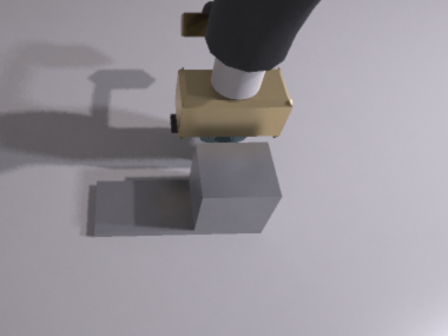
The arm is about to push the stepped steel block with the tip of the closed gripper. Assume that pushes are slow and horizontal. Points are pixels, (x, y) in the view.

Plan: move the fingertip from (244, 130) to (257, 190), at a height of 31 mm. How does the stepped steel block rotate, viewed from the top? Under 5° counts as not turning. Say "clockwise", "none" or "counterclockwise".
clockwise
